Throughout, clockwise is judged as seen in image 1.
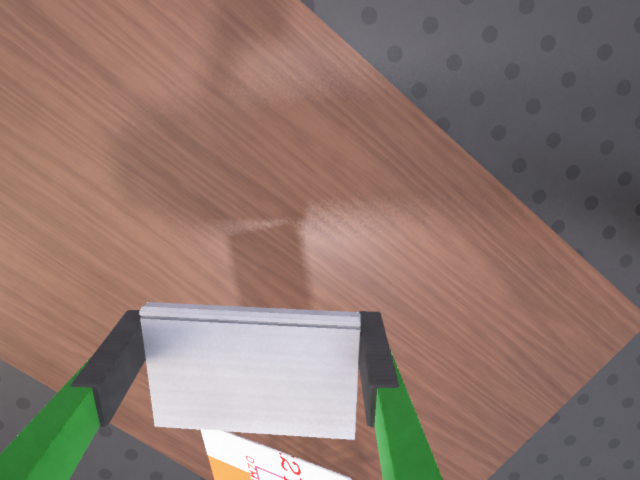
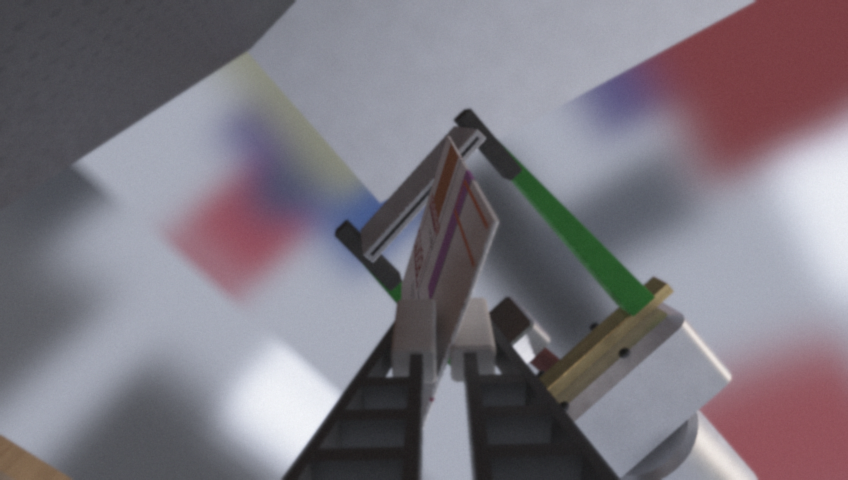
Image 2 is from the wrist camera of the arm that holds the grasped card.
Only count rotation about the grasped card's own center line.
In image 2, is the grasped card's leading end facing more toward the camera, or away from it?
away

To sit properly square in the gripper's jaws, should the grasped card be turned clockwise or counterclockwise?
clockwise
